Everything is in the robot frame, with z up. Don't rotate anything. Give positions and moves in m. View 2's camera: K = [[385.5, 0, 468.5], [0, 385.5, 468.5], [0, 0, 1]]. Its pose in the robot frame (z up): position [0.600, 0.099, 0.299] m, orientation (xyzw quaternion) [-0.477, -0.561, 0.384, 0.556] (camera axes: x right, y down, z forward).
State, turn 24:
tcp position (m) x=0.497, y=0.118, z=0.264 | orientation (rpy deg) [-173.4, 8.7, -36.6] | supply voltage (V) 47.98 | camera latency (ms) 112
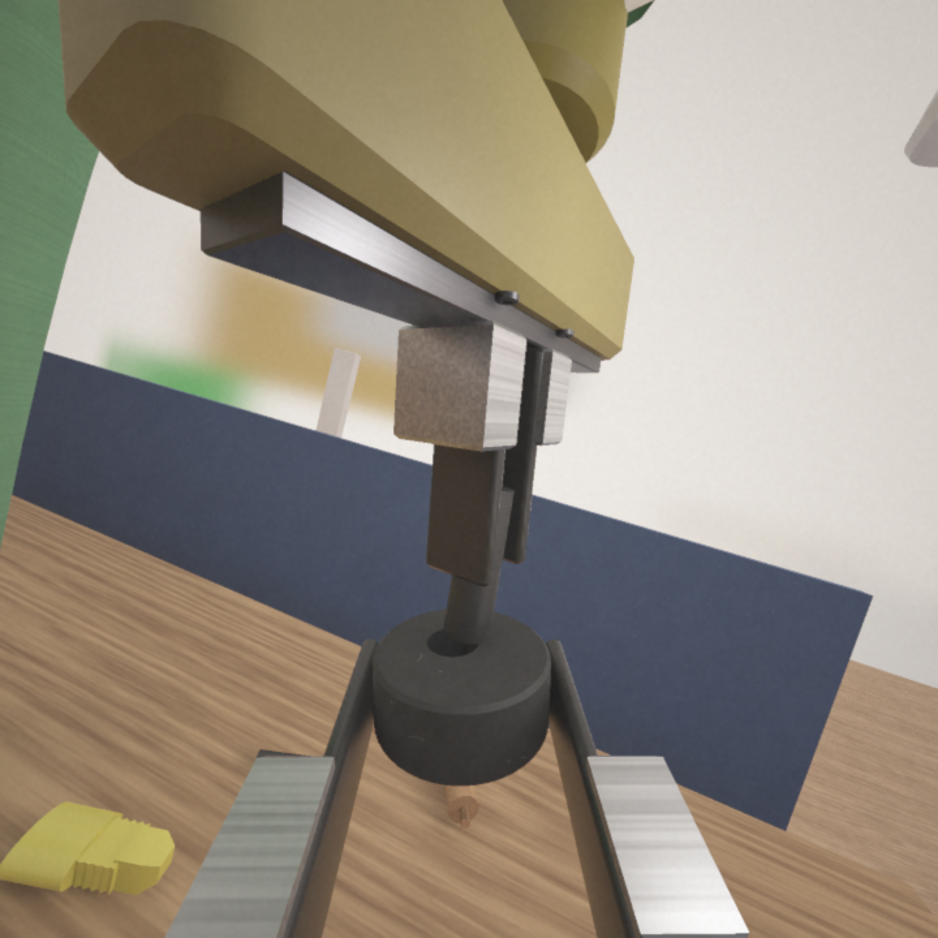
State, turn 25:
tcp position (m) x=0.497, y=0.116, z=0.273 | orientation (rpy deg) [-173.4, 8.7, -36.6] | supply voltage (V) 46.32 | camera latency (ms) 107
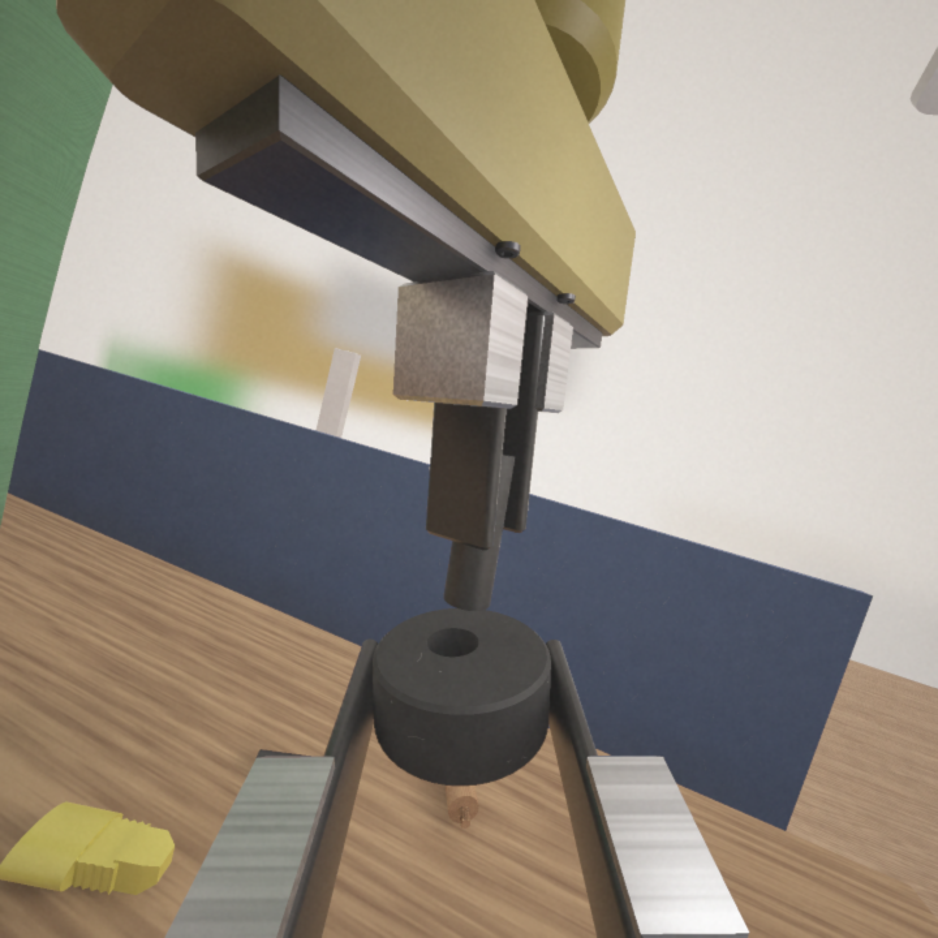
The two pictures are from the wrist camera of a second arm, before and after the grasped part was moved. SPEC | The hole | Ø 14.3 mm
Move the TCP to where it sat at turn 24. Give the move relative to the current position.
x=0.000, y=0.002, z=-0.009

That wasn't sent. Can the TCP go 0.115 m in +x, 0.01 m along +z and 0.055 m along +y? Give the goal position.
x=0.612, y=0.171, z=0.283

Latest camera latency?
107 ms
